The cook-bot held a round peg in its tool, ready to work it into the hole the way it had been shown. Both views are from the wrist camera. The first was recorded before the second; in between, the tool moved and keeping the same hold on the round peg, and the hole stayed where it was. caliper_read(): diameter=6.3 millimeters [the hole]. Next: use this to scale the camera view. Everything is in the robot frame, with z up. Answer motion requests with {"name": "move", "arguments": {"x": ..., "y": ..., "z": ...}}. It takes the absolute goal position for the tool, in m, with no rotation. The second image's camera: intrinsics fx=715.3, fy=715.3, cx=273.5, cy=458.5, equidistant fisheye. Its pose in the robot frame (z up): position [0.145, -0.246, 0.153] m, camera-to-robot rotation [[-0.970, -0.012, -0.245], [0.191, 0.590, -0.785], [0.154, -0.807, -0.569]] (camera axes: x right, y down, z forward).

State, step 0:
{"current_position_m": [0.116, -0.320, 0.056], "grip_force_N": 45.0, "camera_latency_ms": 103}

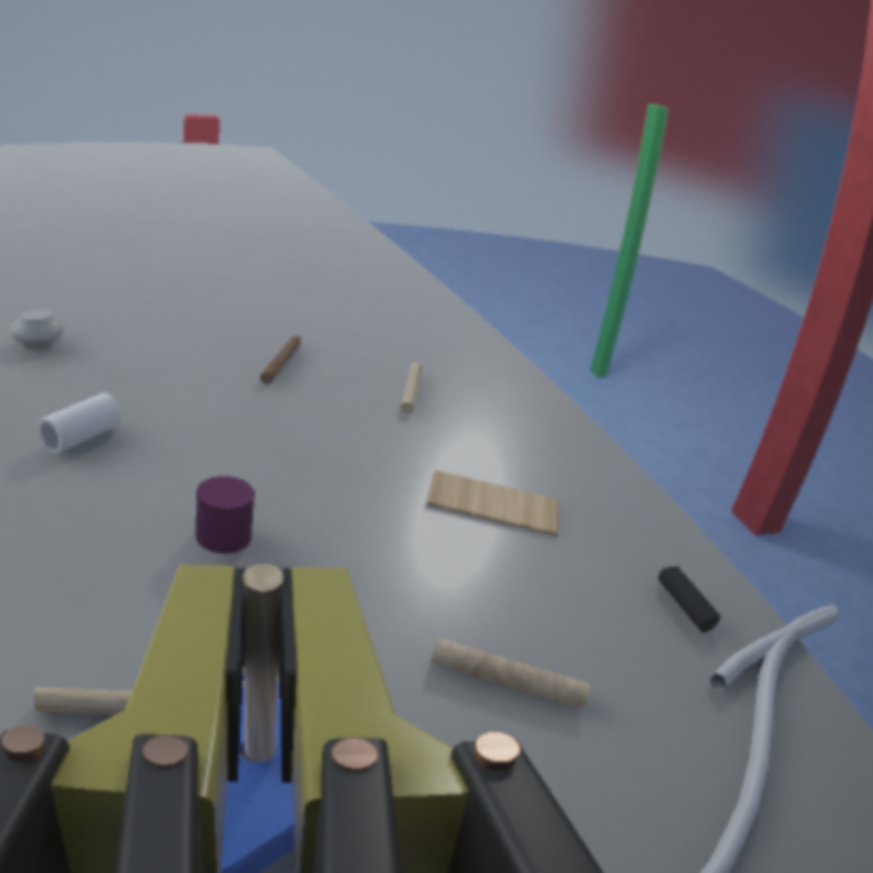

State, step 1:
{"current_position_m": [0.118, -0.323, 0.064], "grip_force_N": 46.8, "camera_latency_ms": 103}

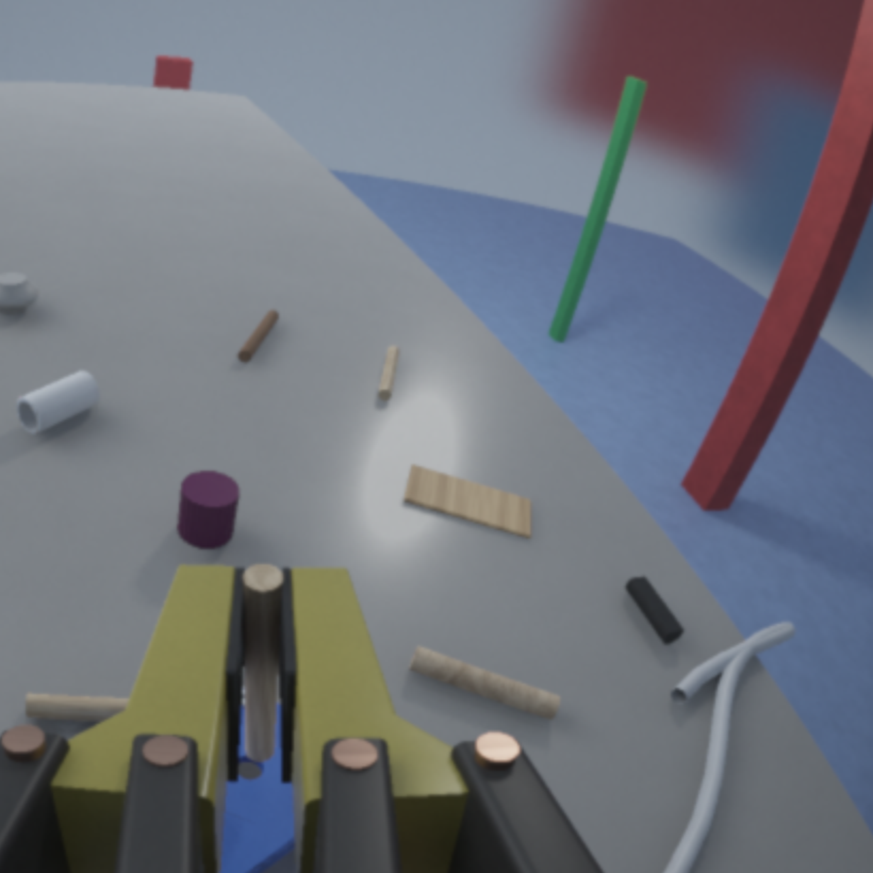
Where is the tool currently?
[0.118, -0.323, 0.064]

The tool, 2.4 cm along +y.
{"name": "move", "arguments": {"x": 0.118, "y": -0.299, "z": 0.064}}

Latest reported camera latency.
103 ms

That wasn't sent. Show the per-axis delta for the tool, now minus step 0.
[0.002, -0.003, 0.008]
